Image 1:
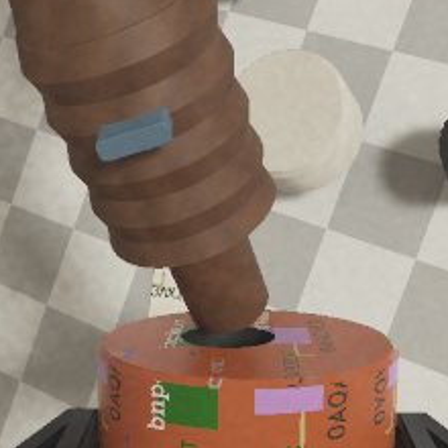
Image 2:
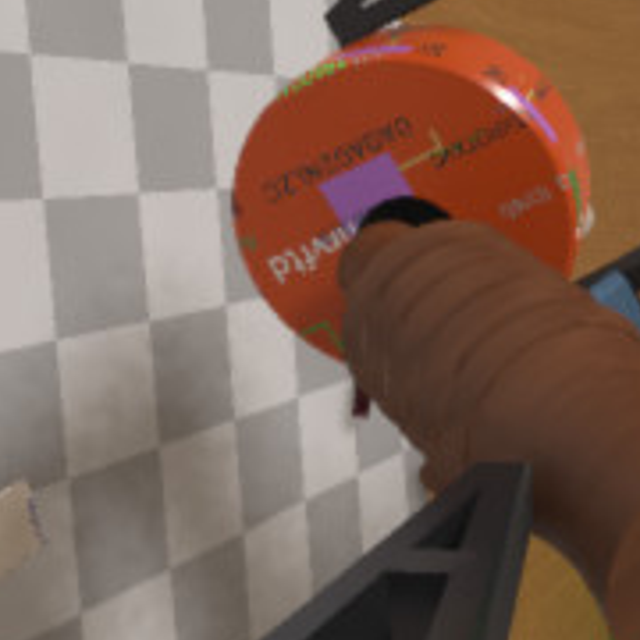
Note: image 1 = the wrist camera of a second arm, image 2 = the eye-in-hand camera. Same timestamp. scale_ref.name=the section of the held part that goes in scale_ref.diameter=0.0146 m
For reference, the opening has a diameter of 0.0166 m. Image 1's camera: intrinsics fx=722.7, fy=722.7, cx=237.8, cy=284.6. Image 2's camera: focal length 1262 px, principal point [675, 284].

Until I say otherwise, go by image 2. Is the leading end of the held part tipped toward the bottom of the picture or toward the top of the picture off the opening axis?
up
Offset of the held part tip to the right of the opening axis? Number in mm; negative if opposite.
-3
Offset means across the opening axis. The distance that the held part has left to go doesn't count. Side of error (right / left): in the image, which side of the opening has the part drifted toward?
Left
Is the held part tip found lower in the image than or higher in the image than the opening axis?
lower
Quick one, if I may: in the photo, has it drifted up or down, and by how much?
Down, 1 mm
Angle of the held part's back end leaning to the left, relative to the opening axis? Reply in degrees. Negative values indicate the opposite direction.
-35
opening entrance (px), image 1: [228, 336]
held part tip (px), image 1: [230, 306]
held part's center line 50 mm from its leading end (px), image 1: [125, 48]
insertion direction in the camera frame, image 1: [-0.01, 0.99, 0.17]
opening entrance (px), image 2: [410, 248]
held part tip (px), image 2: [382, 266]
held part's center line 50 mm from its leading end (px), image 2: [543, 406]
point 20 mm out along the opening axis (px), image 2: [378, 298]
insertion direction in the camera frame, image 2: [0.02, -0.37, 0.93]
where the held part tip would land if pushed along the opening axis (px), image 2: [389, 255]
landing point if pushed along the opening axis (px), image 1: [230, 331]
